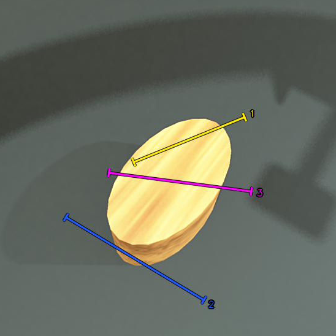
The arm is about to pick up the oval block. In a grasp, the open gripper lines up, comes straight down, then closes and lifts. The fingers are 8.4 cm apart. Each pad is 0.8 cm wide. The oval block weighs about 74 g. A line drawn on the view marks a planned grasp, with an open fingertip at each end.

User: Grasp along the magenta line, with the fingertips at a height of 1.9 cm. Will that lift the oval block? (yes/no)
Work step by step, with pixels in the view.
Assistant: Open fingertips: (108, 172) and (251, 191)
Way in: clear.
The fingers overlap it by 1.5 cm from their tips.
Width at the pads: 5.6 cm
Once gripped, the pads press on it about 10° from head-on.
Weight: about 74 g
Center of mass: (171, 189), 0.5 cm horizontally from the middle of where it's gripped
The pads can hold that.
Answer: yes
